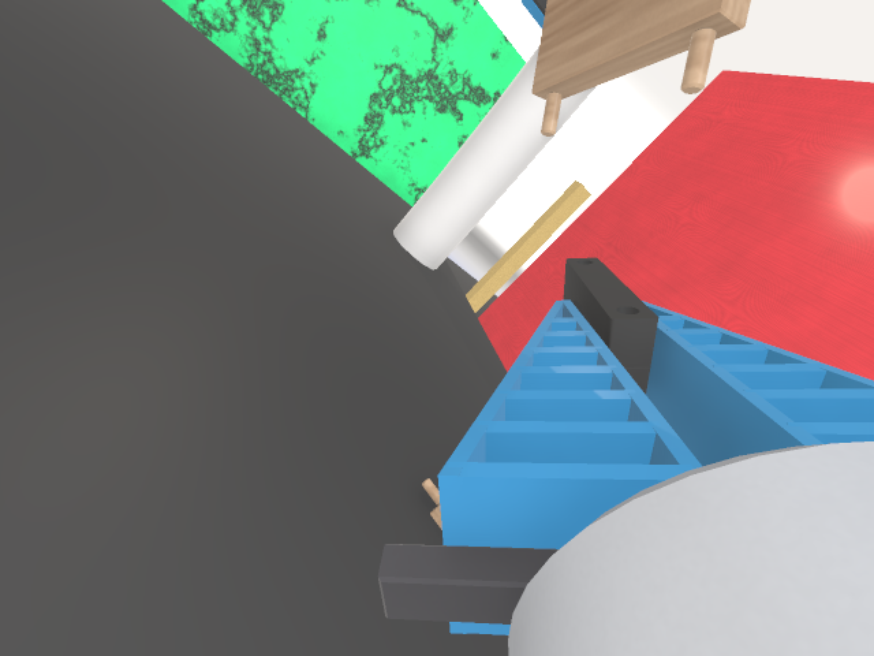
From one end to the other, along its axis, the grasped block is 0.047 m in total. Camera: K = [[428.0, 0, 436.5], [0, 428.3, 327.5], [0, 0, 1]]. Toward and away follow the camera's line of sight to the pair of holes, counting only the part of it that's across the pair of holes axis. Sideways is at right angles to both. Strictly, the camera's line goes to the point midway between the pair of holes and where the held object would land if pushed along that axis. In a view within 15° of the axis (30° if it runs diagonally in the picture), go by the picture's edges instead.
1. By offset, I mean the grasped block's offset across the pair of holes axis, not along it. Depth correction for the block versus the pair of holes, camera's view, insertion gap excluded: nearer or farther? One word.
nearer
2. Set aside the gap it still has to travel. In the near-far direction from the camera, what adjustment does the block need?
Move it nearer the camera.
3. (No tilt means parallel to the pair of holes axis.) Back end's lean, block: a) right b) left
a
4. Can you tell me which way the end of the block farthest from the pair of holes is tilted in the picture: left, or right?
Right
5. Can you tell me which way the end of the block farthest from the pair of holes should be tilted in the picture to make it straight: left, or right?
Left
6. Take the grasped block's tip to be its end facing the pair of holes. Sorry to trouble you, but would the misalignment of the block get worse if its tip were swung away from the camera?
No
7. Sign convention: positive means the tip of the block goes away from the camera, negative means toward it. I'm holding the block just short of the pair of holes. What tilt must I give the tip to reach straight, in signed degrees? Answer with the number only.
20
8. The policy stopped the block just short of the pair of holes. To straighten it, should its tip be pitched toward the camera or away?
Its tip should be pitched away from the camera.
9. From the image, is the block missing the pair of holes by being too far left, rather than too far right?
Yes
